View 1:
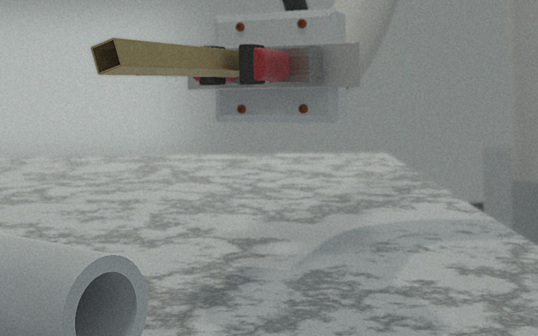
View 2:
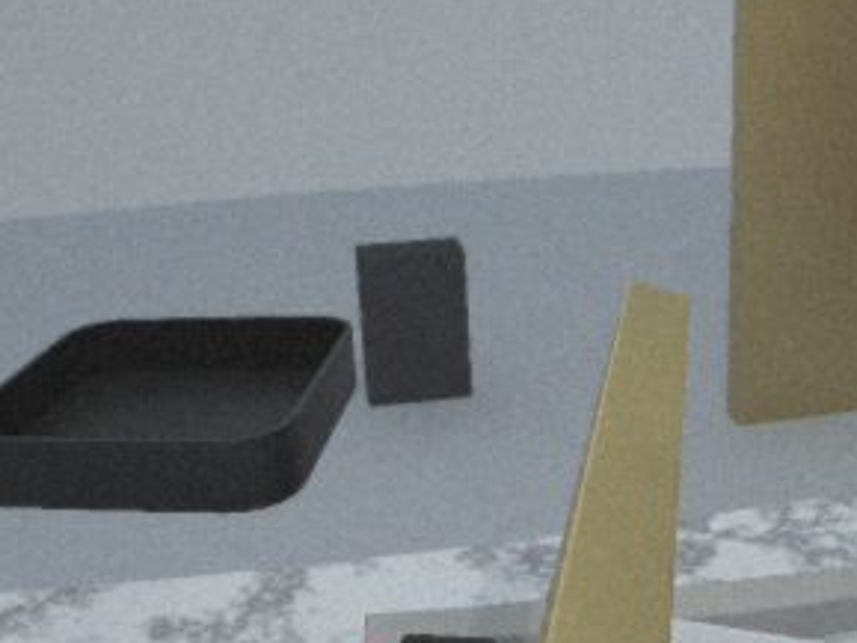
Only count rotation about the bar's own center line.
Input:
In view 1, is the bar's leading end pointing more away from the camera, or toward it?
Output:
toward
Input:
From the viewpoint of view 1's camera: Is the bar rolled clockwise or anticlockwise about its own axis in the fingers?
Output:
anticlockwise
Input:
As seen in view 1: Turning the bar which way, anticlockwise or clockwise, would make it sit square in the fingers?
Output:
clockwise
